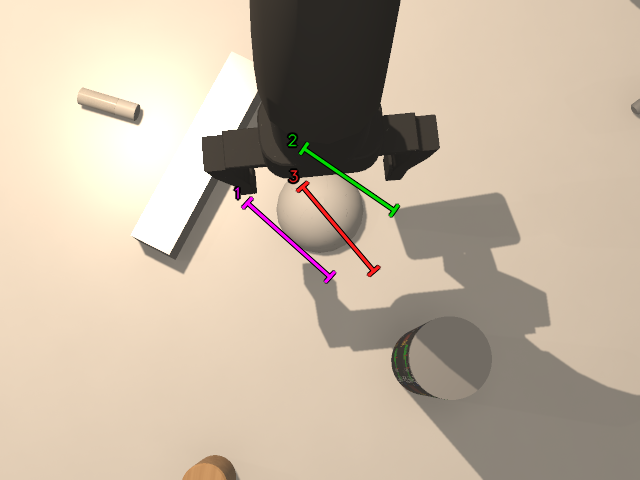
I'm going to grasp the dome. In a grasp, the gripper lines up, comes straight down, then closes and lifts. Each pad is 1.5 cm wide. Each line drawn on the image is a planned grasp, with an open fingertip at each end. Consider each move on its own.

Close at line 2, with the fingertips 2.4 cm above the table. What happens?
A finger catches its edge, and pushes it aside.

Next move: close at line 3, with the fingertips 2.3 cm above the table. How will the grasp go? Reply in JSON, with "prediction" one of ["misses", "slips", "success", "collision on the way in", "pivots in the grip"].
{"prediction": "collision on the way in"}
